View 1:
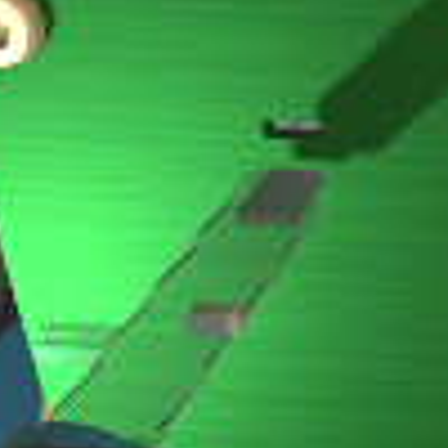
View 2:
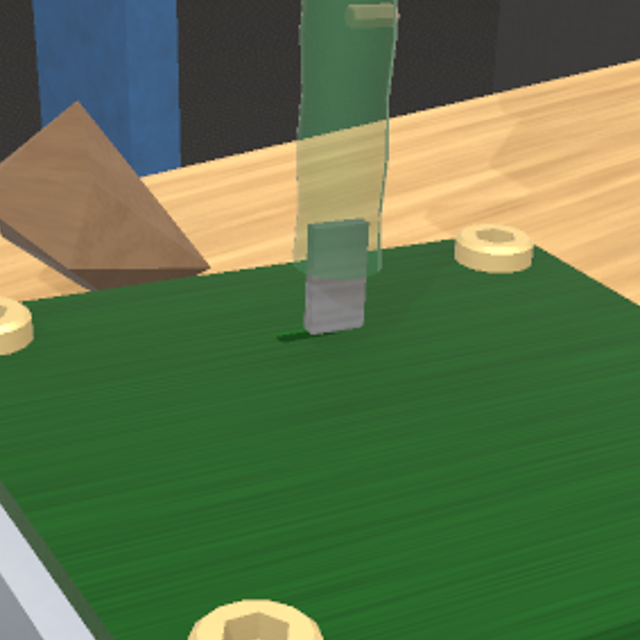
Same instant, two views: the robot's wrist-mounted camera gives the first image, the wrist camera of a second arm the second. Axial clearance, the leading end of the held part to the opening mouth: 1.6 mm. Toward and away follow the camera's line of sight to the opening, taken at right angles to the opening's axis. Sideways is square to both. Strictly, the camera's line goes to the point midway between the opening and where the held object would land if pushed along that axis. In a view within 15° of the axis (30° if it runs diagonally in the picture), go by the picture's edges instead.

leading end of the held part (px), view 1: (298, 175)
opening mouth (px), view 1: (292, 130)
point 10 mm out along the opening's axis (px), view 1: (245, 186)
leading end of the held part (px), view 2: (333, 328)
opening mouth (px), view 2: (306, 333)
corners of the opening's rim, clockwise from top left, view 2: (274, 334), (329, 325), (338, 332), (283, 342)
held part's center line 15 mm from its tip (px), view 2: (343, 122)
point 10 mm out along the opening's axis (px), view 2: (309, 204)
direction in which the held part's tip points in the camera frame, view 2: [-0.09, 0.85, 0.52]
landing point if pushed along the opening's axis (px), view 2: (333, 348)
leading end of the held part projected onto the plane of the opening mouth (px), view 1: (305, 166)

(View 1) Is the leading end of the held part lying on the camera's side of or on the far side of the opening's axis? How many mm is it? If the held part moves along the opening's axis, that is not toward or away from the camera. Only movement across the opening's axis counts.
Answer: 2 mm to the far side

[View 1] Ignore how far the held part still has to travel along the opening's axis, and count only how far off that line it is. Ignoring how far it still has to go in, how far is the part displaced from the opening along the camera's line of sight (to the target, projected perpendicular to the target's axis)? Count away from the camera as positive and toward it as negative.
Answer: +2 mm
